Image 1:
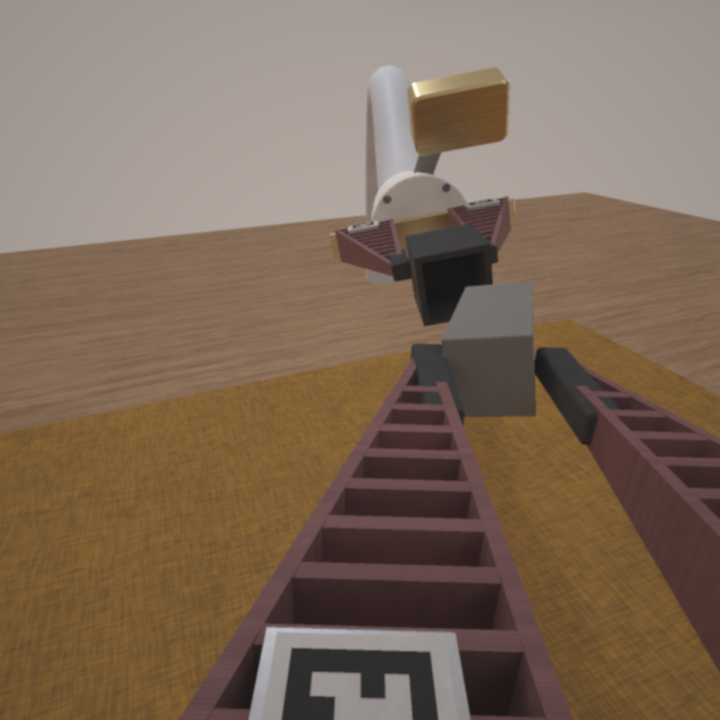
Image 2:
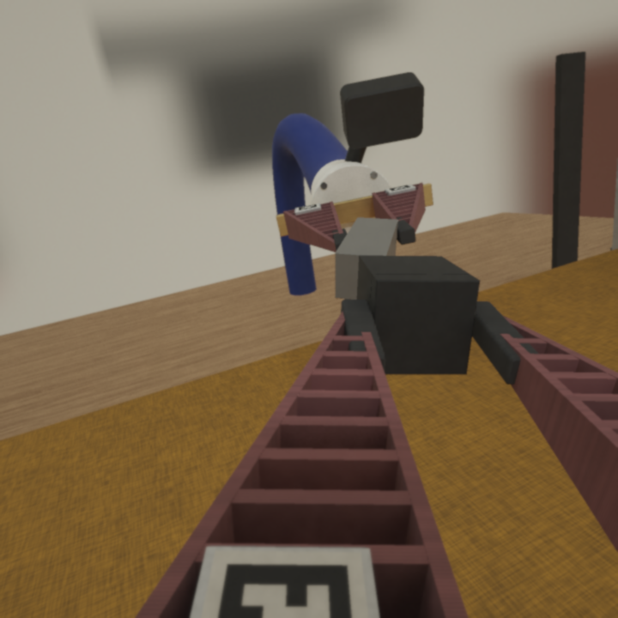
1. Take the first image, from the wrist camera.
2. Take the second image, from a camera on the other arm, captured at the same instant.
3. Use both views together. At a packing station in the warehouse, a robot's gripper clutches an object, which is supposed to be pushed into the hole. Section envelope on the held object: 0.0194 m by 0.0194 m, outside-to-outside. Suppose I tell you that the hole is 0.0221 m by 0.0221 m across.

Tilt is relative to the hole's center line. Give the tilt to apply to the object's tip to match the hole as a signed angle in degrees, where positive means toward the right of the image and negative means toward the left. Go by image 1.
-18°
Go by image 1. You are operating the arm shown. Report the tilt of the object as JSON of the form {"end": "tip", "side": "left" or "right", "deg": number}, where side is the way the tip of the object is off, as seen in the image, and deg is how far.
{"end": "tip", "side": "right", "deg": 18}
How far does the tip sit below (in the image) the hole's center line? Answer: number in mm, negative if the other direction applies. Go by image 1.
-0.5
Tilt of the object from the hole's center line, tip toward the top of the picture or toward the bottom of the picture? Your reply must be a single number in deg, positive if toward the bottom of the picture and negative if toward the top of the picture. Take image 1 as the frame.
6
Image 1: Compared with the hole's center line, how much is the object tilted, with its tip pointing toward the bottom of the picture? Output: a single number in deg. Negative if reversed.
6
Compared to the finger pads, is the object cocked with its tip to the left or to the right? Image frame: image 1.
Right
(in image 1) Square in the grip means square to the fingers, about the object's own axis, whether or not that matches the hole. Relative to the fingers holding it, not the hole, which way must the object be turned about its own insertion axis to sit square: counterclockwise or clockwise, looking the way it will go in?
Clockwise
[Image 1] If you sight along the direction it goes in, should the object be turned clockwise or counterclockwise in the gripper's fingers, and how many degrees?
Clockwise, 11 degrees
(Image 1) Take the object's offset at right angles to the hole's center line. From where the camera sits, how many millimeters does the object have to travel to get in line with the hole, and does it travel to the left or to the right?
8.7 mm, to the left
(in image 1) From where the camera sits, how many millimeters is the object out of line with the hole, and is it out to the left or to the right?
8.7 mm, to the right
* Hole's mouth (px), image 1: (455, 286)
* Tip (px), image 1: (500, 314)
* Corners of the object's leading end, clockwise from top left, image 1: (466, 286), (531, 281), (533, 342), (471, 345)
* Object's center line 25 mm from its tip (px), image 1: (495, 340)
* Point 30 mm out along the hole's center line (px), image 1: (474, 320)
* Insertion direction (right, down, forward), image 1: [-0.02, -0.47, 0.88]
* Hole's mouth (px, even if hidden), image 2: (397, 295)
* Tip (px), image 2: (359, 278)
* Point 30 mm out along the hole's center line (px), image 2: (380, 273)
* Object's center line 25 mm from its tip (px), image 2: (368, 256)
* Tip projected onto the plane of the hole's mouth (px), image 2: (370, 298)
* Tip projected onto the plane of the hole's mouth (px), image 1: (479, 285)
